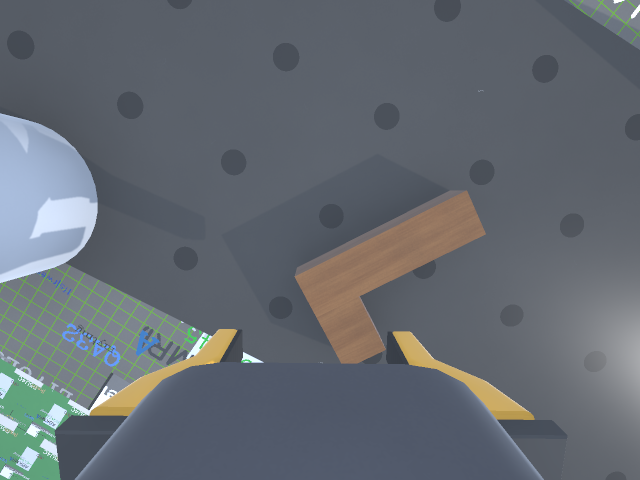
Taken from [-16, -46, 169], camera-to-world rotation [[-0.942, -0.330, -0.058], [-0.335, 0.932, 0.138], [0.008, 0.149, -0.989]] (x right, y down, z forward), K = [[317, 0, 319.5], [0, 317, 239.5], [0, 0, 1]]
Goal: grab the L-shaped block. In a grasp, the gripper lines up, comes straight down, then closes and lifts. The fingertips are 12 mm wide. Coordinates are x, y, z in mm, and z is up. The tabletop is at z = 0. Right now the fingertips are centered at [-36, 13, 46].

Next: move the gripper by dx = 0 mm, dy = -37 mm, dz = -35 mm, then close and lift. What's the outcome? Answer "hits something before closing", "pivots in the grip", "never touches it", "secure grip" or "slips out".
hits something before closing
